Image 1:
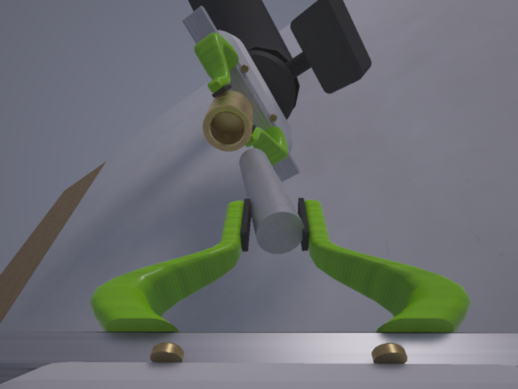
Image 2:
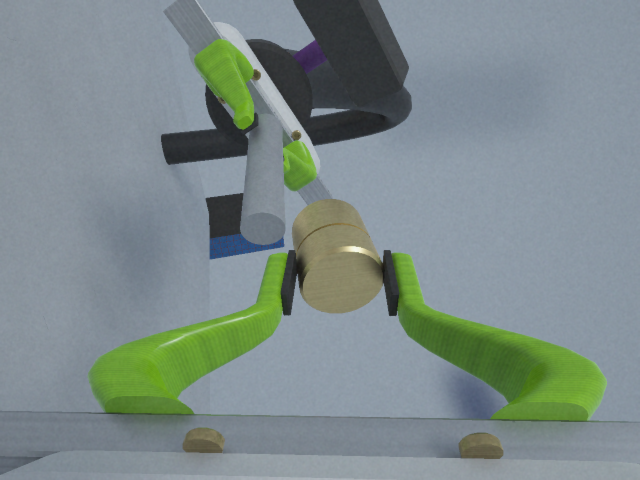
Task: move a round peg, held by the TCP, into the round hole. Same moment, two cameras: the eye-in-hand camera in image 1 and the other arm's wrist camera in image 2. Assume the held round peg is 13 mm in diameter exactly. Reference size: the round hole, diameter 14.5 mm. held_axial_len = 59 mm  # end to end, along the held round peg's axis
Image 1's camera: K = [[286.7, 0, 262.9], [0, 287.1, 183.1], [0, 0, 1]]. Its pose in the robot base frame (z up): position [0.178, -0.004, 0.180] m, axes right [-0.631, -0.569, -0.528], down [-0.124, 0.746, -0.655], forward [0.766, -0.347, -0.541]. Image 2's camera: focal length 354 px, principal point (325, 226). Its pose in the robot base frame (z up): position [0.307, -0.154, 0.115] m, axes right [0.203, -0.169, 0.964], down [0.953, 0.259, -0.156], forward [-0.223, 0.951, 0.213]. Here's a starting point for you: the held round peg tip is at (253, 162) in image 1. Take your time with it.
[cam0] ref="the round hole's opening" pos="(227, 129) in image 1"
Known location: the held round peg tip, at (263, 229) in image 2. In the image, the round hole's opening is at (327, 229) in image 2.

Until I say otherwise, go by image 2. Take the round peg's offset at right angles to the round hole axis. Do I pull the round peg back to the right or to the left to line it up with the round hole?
right
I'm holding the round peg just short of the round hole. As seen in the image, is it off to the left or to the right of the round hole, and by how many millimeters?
To the left, 18.4 mm
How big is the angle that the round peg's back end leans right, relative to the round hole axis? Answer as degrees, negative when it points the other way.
4
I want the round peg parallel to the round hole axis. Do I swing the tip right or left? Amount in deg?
Right, 4°
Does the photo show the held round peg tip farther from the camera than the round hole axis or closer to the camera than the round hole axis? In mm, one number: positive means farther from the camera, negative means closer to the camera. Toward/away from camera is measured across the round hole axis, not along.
-2.7
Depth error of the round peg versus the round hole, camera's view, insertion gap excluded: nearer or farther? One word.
nearer
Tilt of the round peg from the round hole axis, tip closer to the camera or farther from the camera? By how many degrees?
Farther, 11°
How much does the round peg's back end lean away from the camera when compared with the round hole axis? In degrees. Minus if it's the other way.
-11
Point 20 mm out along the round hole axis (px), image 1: (221, 149)
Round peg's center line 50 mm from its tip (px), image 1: (274, 217)
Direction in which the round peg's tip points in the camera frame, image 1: [-0.15, -0.38, 0.91]
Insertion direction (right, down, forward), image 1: [-0.01, -0.53, 0.85]
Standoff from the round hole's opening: 1.5 mm
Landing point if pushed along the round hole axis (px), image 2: (263, 232)
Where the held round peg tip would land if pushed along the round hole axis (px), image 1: (253, 160)
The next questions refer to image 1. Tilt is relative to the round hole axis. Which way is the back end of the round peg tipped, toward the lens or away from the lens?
Toward the lens
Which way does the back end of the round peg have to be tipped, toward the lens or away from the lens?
Away from the lens
